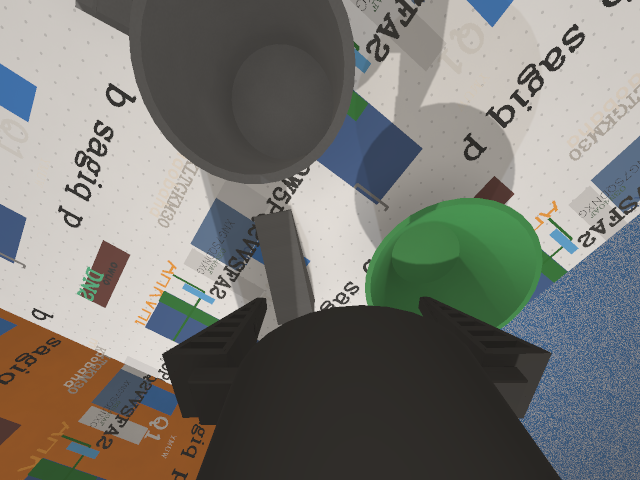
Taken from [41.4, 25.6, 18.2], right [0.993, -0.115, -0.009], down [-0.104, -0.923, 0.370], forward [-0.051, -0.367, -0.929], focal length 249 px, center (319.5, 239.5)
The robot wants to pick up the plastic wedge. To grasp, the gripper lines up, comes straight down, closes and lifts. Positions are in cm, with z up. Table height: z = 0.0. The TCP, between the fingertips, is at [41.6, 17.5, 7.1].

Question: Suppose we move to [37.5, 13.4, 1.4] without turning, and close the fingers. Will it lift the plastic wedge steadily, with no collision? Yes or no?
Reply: Yes

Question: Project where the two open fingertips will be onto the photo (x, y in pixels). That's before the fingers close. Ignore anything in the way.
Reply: [241, 306] and [341, 306]

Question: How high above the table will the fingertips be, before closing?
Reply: 1.4 cm
